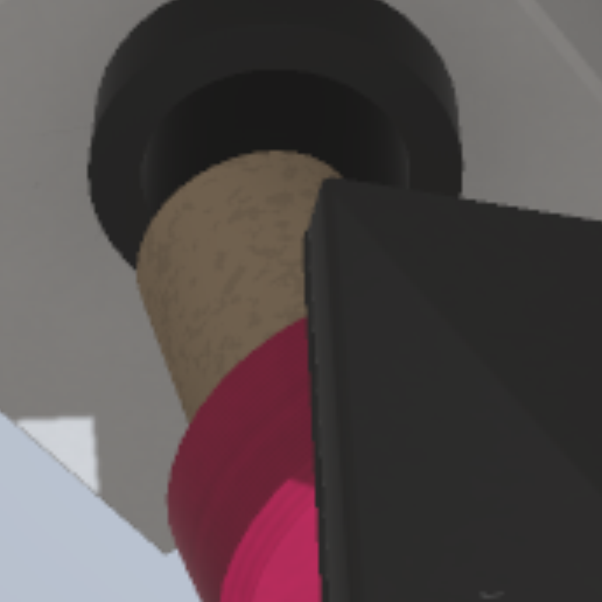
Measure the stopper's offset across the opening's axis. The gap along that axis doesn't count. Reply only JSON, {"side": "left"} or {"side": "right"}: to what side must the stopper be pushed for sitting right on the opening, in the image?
{"side": "right"}

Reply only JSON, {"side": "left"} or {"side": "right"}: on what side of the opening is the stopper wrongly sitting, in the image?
{"side": "left"}

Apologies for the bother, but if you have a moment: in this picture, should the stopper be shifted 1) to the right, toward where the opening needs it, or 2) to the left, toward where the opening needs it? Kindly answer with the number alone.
1

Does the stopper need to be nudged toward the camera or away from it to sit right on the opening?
Toward it

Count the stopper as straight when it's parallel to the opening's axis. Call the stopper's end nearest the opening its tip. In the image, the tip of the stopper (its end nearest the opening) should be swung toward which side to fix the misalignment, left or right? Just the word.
right

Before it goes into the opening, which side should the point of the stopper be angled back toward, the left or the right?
It should be angled back toward the right.
